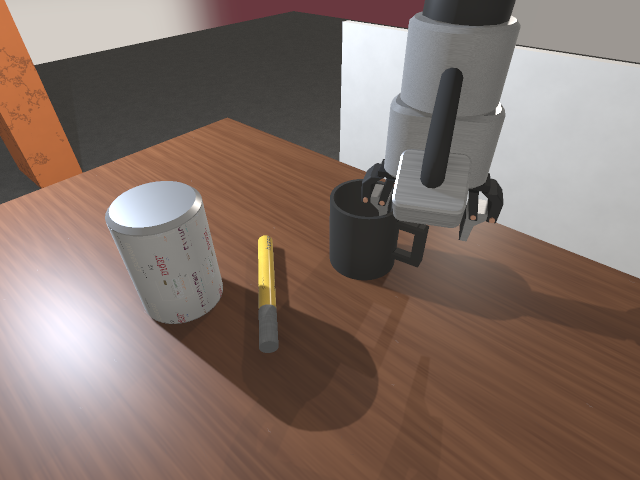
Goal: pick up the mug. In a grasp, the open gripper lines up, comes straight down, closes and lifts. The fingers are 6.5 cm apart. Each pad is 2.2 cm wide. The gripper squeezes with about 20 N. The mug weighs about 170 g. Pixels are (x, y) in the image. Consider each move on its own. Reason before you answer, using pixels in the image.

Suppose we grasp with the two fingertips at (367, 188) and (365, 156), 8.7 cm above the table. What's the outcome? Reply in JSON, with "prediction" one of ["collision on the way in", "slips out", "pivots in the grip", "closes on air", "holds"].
Way in: clear.
Between the pads: nothing. They close 1.0 cm short of it.
Answer: {"prediction": "closes on air"}

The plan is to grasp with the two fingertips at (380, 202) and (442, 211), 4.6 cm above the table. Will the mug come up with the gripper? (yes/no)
Way in: a finger hits the mug at (380, 182).
Answer: no

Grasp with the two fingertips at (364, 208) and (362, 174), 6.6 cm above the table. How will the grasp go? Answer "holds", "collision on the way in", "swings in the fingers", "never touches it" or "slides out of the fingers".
Way in: clear.
The fingers overlap it by 1.1 cm from their tips.
Width at the pads: 0.5 cm
Once gripped, the pads press on it head-on.
Weight: about 170 g
Center of mass: (369, 235), 3.6 cm horizontally from the middle of where it's gripped
The pads can hold that.
Answer: holds
